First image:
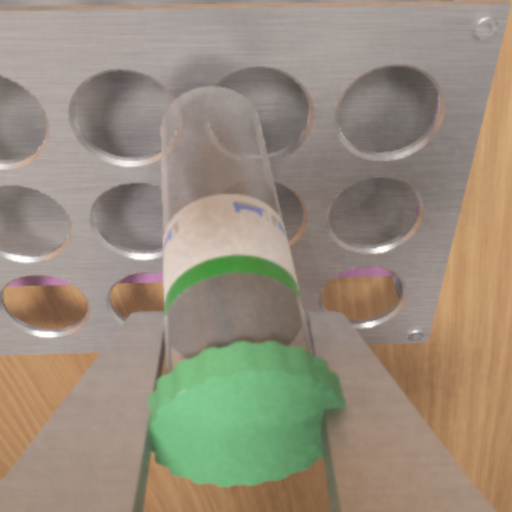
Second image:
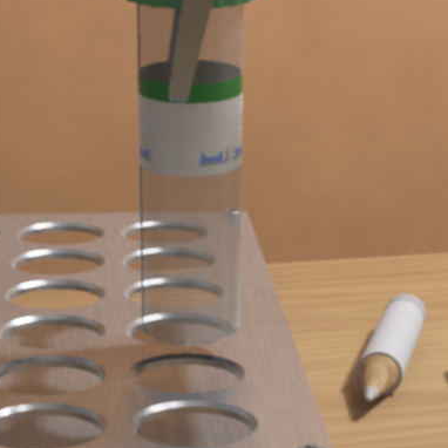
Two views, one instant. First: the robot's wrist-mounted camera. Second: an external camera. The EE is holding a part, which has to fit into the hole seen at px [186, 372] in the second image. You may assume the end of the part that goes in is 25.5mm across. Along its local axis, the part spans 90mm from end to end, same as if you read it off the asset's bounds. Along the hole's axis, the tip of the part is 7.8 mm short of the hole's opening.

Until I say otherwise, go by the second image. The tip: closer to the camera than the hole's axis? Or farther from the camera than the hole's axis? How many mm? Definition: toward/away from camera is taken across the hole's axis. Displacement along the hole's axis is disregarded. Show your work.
The second image: tip at (190, 327), hole at (186, 372)
The first image: tip at (210, 128), hole at (258, 117)
Let g be the gap along the axis, d the offset away from the second image's camera, and s the offset to the right in the second image
s ≈ 1.0 mm
In the second image it looks 11.6 mm out along the axis: 0.94 g + 0.34 d = 11.6
In the first image it looks -12.5 mm across the axis (right is positive): -0.99 d + 0.13 s = -12.5
Solving: g = 7.7 mm, d = 12.8 mm
So: farther, 12.8 mm

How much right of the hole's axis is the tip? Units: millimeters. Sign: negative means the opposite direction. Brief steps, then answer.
Tip at (190, 327), hole at (186, 372)
Gap along the axis ≈ 7.8 mm
Pushed straight in, it lands at (190, 356)
Its miss has a component of 3.7 px right
Scale that way ≈ 3.86 px/mm
Offset = 3.7 / 3.86 = 1.0 mm
So: 1.0

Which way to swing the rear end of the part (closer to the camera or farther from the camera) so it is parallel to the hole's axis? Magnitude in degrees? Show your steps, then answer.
Tip at (190, 327)
50 mm back along its center line: (190, 140)
If it were straight, that would be at (190, 136)
The difference has a component of 3.1 px closer to the camera
At about 0.8 px/mm, that's 3.1 / 0.8 = 3.9 mm
Its rear end leans asin(3.9 / 50) = 4° that way, so its tip points farther from the camera
So: farther, 4°
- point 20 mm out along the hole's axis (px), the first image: (261, 159)
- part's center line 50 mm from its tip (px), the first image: (227, 260)
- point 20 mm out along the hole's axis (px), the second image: (186, 297)
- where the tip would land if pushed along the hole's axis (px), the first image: (211, 113)
